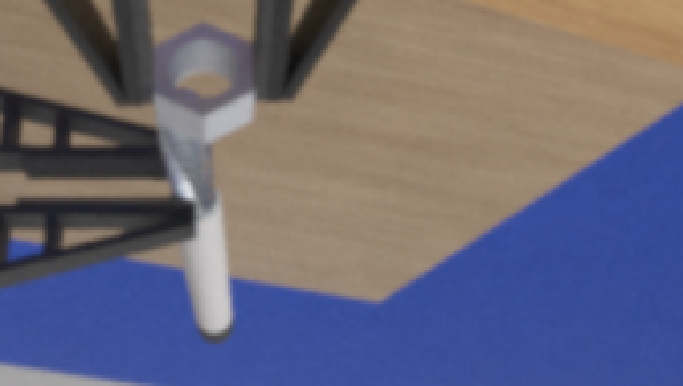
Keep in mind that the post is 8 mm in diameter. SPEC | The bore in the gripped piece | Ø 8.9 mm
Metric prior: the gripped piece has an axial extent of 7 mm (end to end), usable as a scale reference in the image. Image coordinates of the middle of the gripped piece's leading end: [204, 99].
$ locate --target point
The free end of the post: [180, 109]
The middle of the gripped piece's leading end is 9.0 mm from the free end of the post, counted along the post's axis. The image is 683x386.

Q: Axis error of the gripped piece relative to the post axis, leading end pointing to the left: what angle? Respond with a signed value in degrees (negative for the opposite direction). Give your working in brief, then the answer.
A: Leading end at [204, 99]
10 mm back along its center line: [203, 51]
If it were straight, that would be at [199, 56]
The difference has a component of 4.4 px to the right
At about 8.06 px/mm, that's 4.4 / 8.06 = 0.5 mm
Its rear end leans asin(0.5 / 10) = 3° that way, so its leading end points to the left
Final answer: 3
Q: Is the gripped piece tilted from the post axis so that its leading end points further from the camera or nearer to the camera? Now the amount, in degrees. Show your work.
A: If it were straight, the gripped piece would be seen about 31° from end-on
It's seen about 35° from end-on
Its rear end leans 35 - 31 = 4° further from the camera, so its leading end points nearer to the camera
Final answer: nearer, 4°
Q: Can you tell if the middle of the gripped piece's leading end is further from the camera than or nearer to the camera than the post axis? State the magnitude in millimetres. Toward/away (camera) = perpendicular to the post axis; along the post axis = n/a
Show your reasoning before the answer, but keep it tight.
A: Leading end at [204, 99], post at [180, 109]
Gap along the axis ≈ 9.0 mm
Pushed straight on, it lands at [207, 132]
Its miss has a component of 26.5 px nearer to the camera
Scale that way ≈ 6.01 px/mm
Offset = 26.5 / 6.01 = 4.4 mm
Final answer: nearer, 4.4 mm
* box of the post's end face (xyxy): [154, 86, 205, 132]
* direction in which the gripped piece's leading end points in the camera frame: [0.05, 0.36, 0.93]
